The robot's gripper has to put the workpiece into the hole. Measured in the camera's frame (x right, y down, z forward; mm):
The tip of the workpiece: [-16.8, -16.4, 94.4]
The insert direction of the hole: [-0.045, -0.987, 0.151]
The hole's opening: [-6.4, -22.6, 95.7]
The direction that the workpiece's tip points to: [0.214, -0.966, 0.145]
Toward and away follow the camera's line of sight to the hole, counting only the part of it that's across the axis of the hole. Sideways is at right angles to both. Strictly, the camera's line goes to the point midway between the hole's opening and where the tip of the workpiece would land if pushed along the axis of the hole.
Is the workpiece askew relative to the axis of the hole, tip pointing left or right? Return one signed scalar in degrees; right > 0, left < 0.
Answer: 15
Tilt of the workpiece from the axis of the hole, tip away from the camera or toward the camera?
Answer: Toward
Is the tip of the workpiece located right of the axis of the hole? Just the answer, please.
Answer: No
